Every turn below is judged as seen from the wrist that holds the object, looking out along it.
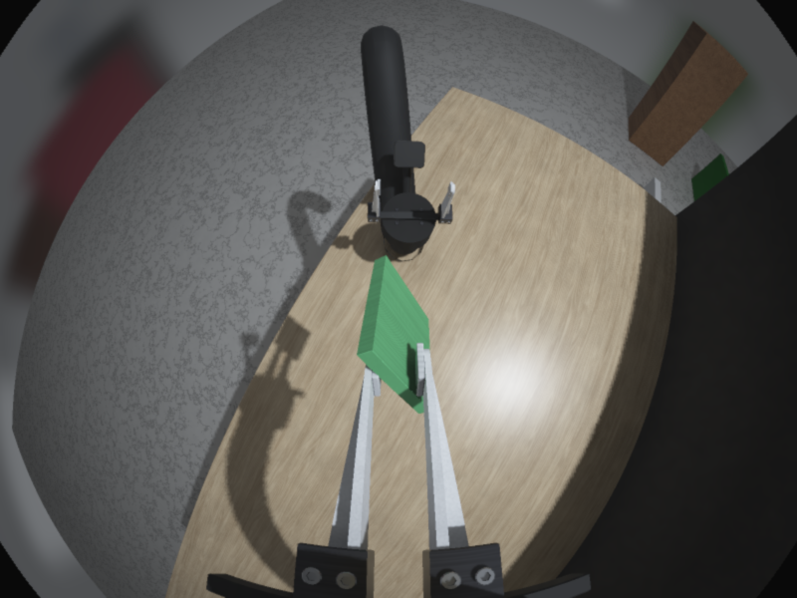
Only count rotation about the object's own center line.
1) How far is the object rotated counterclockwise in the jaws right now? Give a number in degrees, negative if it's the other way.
29
